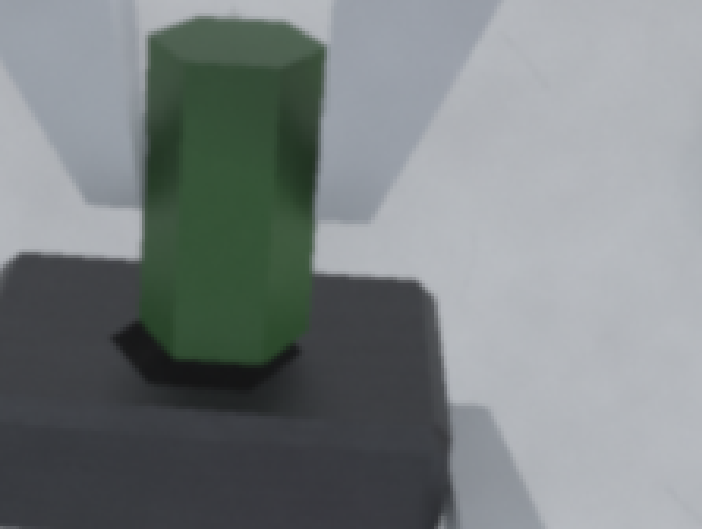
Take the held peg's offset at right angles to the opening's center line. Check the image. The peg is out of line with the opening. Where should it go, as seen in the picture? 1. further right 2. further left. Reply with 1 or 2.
2
